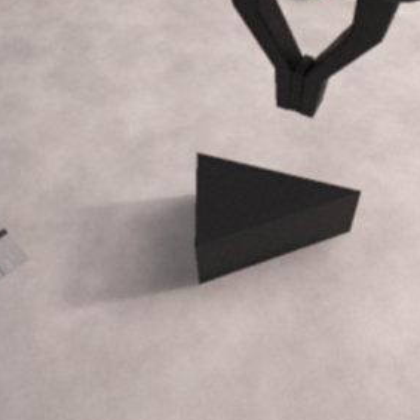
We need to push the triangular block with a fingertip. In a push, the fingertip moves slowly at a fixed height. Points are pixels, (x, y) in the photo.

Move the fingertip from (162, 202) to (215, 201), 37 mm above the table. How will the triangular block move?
It slides along with almost no turn.
